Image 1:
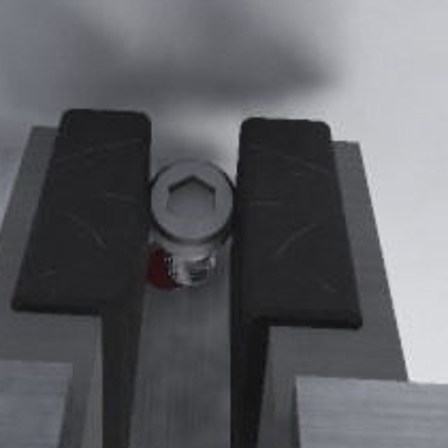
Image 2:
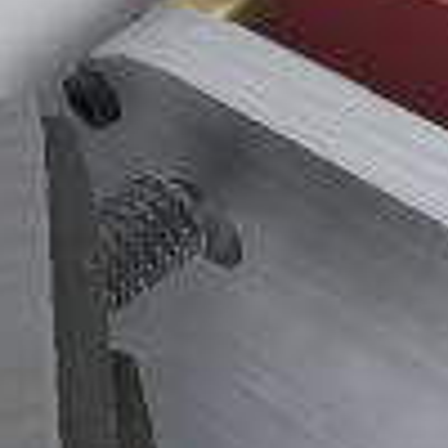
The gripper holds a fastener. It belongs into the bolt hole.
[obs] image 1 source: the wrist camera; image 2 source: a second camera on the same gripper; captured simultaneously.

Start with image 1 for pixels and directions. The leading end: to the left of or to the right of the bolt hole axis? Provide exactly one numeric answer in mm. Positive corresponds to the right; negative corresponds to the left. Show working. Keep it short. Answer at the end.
Leading end at (189, 262), bolt hole at (167, 263)
Gap along the axis ≈ 1.8 mm
Pushed straight in, it lands at (189, 265)
Its miss has a component of 22.7 px to the right
Scale that way ≈ 8.27 px/mm
Offset = 22.7 / 8.27 = 2.7 mm
So: 2.7
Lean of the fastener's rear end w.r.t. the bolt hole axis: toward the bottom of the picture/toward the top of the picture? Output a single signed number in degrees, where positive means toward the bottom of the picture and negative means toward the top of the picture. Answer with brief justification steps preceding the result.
Leading end at (189, 262)
20 mm back along its center line: (191, 206)
If it were straight, that would be at (191, 219)
The difference has a component of 12.8 px toward the top of the picture
At about 9.61 px/mm, that's 12.8 / 9.61 = 1.3 mm
Its rear end leans asin(1.3 / 20) = 4° that way, so its leading end points toward the bottom of the picture
So: -4
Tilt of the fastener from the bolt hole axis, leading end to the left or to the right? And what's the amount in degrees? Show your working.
Leading end at (189, 262)
20 mm back along its center line: (191, 206)
If it were straight, that would be at (191, 219)
The difference has a component of 0.4 px to the left
At about 9.94 px/mm, that's 0.4 / 9.94 = 0.0 mm
Its rear end leans asin(0.0 / 20) = 0° that way
So: 0°
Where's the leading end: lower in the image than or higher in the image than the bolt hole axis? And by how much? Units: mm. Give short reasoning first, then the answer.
Leading end at (189, 262), bolt hole at (167, 263)
Gap along the axis ≈ 1.8 mm
Pushed straight in, it lands at (189, 265)
Its miss has a component of 2.3 px toward the bottom of the picture
Scale that way ≈ 8.13 px/mm
Offset = 2.3 / 8.13 = 0.3 mm
So: Lower, 0.3 mm
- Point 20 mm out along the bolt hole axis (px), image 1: (164, 221)
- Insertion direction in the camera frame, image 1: [0.00, 0.32, 0.95]
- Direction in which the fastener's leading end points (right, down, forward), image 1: [0.01, 0.39, 0.92]
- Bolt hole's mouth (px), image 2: (202, 224)
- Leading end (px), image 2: (175, 209)
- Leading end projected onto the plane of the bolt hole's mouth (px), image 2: (197, 192)
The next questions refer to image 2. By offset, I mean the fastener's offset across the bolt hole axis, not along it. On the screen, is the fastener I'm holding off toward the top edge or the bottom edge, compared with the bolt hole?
top
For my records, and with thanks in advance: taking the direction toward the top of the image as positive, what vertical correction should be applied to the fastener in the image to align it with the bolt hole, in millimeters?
-1.7 mm
